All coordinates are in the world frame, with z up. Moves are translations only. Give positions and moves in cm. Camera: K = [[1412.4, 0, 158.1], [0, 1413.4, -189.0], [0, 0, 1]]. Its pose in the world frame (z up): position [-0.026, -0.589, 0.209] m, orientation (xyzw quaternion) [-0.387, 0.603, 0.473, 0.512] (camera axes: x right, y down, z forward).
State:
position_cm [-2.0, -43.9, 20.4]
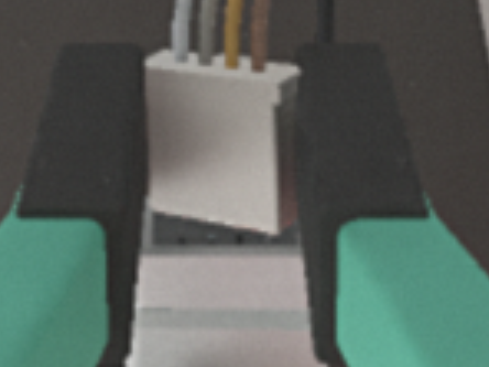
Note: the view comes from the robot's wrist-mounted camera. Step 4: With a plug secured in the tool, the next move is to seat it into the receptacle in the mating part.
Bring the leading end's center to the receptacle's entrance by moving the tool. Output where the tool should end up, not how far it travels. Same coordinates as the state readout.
[-2.1, -43.5, 20.4]
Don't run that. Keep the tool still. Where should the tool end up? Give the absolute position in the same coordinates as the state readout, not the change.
[-2.0, -43.9, 20.4]
